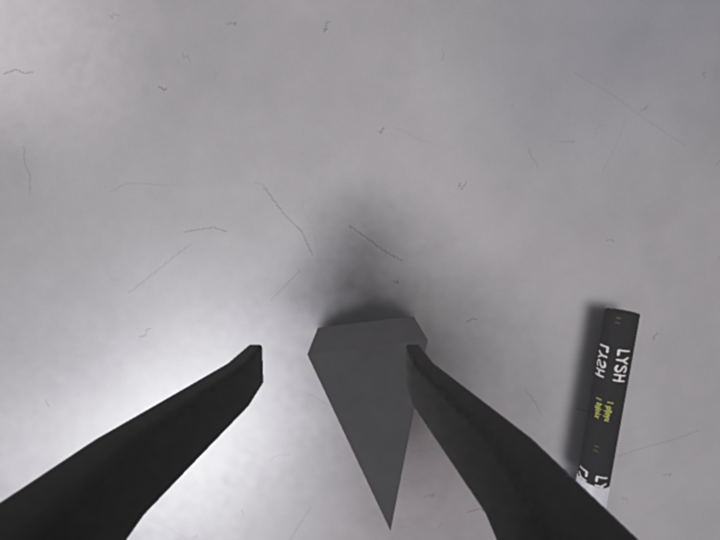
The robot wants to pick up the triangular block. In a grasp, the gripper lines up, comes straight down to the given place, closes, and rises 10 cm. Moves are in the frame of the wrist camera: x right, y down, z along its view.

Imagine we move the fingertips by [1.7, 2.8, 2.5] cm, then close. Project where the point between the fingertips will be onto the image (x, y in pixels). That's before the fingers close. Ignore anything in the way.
[372, 409]

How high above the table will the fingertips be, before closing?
3.7 cm

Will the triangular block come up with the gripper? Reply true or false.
true

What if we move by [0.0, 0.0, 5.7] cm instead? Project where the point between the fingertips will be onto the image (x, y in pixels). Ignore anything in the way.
[342, 337]

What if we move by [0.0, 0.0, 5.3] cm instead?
[341, 339]
